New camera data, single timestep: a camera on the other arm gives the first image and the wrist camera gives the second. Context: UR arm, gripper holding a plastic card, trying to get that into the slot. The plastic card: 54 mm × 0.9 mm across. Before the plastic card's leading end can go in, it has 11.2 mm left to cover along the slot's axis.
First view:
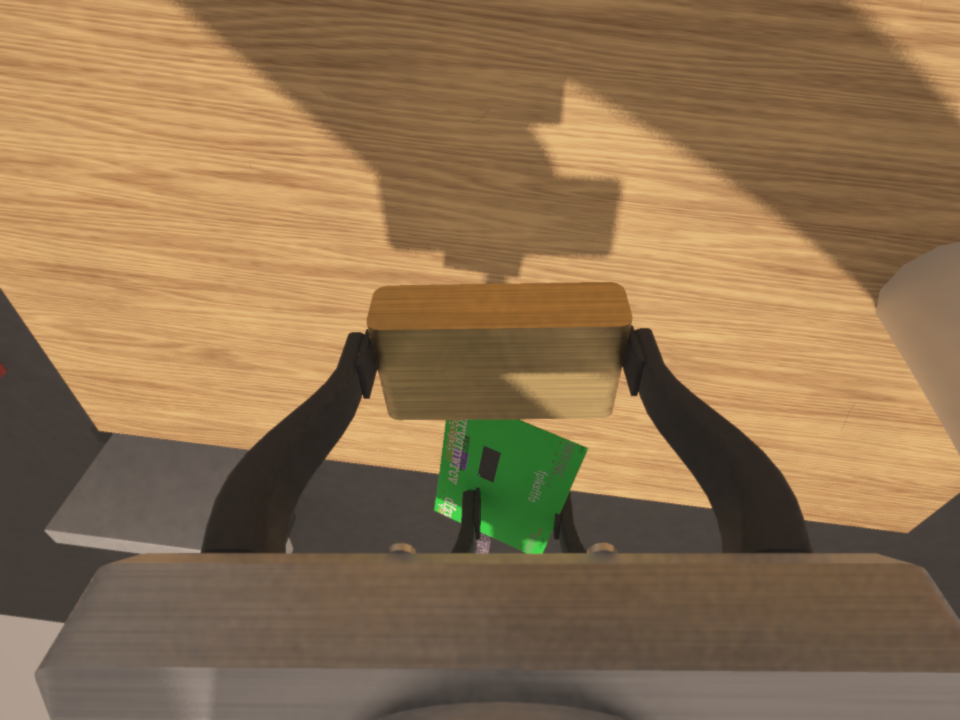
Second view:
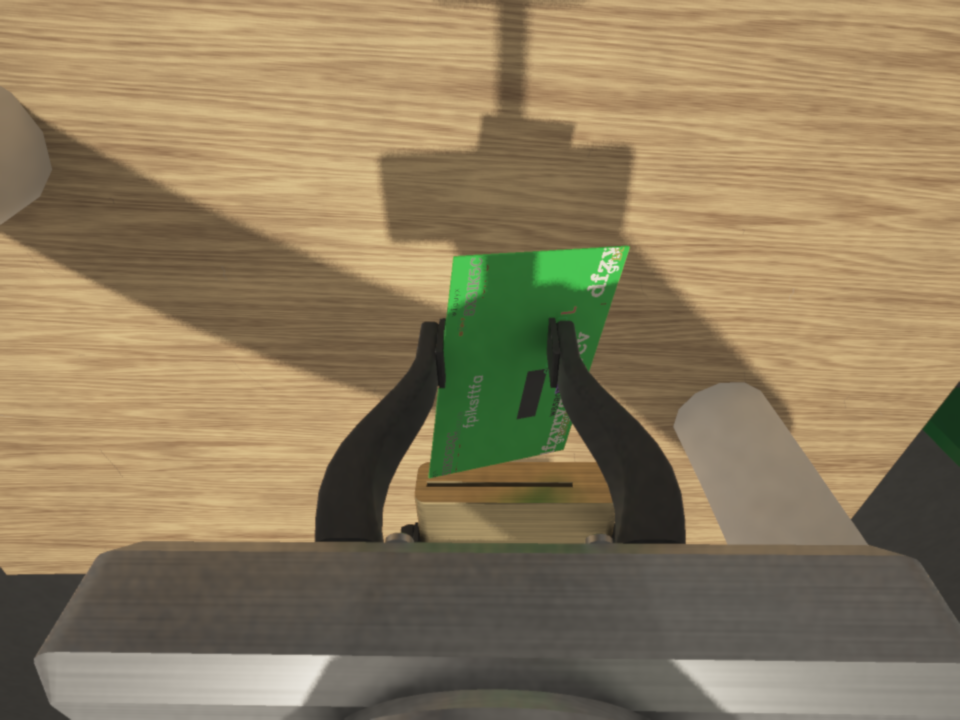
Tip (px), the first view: [517, 419]
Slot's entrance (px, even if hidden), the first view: [517, 399]
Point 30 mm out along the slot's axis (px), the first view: [516, 451]
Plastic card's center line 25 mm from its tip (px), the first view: [506, 459]
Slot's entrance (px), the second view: [499, 484]
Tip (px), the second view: [499, 463]
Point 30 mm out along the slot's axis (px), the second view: [499, 427]
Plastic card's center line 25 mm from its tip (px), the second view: [510, 413]
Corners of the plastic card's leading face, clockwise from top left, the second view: [432, 476], [559, 449], [560, 451], [432, 478]
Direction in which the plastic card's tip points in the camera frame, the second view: [-0.13, 0.79, 0.61]
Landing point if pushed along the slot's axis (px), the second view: [499, 483]
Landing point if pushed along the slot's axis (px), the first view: [517, 398]
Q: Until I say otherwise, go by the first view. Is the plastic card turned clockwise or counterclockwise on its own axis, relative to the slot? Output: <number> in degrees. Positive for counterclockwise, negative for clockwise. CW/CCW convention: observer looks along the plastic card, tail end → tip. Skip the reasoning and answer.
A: 23
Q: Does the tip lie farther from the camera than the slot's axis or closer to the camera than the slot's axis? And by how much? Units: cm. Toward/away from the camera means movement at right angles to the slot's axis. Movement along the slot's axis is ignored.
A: 0.05 cm farther
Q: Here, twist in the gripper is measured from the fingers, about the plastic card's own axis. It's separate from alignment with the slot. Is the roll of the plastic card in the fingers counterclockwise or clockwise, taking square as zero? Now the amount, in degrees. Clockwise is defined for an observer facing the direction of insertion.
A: 23° counterclockwise
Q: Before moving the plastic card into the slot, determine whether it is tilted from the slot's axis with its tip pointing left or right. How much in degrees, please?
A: 9° right
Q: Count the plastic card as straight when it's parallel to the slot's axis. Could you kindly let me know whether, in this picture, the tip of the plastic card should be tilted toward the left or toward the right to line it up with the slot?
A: The tip should be tilted toward the left.
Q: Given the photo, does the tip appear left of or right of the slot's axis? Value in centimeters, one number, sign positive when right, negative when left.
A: 0.01
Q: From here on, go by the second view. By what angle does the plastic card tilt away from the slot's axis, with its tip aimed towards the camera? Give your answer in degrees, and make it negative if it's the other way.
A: 0
